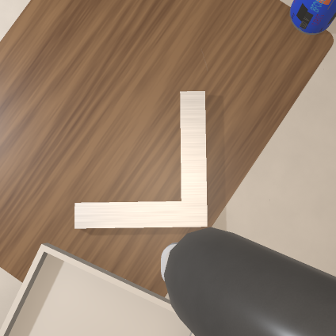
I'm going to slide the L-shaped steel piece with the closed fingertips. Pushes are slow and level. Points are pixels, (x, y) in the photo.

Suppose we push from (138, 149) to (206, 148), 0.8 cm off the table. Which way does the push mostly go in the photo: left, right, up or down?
right

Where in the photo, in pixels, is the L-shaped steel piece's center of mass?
(165, 183)

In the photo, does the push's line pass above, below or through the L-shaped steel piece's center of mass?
Above it

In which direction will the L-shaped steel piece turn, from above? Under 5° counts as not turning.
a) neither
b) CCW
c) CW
c
